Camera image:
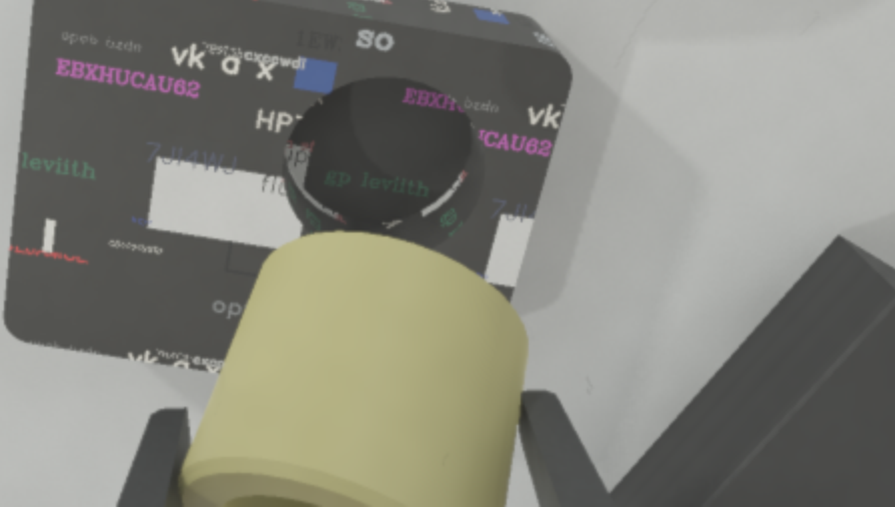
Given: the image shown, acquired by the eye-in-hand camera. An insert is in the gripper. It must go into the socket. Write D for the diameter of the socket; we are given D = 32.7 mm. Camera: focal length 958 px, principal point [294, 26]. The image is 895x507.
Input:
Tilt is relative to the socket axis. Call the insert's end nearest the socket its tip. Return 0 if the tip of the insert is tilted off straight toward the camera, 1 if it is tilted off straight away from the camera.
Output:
0

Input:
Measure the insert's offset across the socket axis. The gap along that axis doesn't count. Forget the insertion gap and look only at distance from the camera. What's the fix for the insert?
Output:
Move it away from the camera.

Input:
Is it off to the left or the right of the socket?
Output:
left

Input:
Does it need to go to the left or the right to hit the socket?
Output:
right

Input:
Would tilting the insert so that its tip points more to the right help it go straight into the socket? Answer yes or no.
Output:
no

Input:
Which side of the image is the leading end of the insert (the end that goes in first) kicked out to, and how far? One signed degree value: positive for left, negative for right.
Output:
-21°

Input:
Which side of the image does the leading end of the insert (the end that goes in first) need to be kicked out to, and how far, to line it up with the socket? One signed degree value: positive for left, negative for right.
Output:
21°
